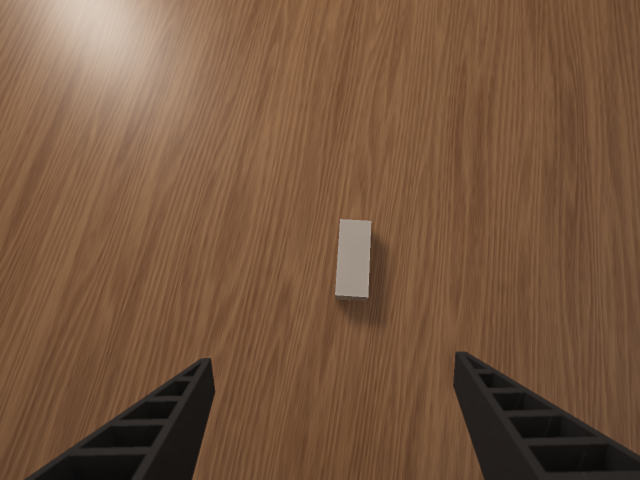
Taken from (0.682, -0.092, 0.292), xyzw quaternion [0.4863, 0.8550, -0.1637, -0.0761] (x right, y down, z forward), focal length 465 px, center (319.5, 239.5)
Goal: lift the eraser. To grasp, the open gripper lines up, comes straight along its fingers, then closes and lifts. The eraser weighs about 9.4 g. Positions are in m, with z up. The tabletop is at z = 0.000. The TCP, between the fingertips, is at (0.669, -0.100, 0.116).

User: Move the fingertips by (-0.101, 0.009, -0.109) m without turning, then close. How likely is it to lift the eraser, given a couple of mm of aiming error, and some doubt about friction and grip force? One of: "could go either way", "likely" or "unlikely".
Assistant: unlikely
